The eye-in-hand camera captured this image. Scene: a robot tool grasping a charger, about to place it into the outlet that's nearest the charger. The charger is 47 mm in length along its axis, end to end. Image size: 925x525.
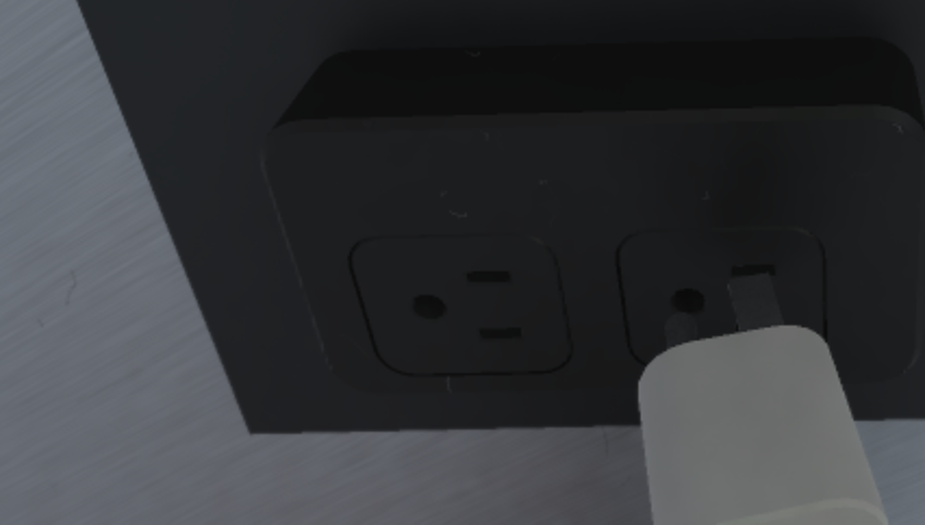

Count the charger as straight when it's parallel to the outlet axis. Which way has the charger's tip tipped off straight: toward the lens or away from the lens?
Away from the lens, by 3°.
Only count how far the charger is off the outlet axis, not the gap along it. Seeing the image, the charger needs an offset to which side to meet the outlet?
The right
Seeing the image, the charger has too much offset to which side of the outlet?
The left
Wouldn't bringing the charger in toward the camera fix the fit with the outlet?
No
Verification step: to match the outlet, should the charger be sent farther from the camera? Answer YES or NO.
YES
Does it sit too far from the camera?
No.
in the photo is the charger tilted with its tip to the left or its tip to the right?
left
